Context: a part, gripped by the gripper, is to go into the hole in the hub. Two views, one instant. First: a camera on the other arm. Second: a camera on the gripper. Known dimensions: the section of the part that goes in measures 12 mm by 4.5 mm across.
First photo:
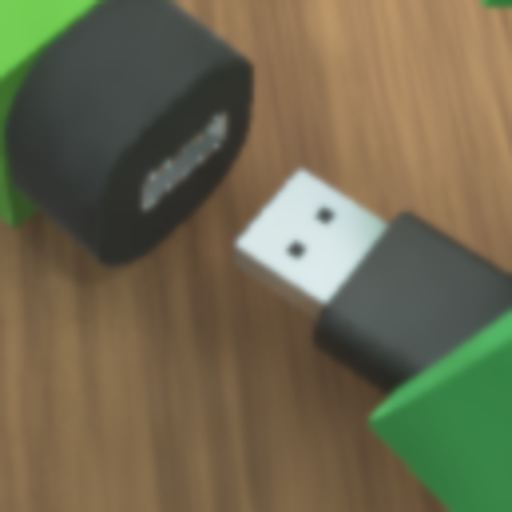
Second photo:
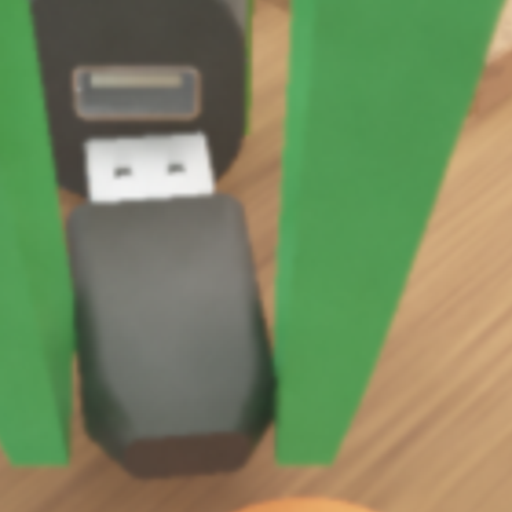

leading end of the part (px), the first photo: [265, 215]
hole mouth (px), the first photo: [184, 162]
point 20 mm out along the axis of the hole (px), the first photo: [319, 273]
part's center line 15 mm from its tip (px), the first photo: [381, 290]
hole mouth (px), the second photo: [136, 93]
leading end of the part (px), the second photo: [145, 156]
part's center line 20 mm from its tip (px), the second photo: [163, 282]
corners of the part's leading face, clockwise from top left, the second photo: [85, 140], [203, 132], [204, 171], [88, 179]
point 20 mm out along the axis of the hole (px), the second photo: [130, 211]
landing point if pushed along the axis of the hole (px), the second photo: [148, 92]
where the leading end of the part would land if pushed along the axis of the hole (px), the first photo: [192, 154]
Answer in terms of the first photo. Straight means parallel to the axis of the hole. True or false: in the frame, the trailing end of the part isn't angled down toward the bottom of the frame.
True
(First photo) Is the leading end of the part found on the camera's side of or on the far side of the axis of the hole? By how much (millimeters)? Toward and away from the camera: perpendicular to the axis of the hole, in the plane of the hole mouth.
0.5 mm to the far side
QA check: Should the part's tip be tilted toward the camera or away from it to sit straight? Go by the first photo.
The tip should be tilted 2.5° away from the camera.
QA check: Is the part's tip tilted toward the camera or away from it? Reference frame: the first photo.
The tip is tilted 2.5° toward the camera.
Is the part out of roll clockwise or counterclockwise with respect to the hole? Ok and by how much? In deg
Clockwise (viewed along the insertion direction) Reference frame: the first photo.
0.0°
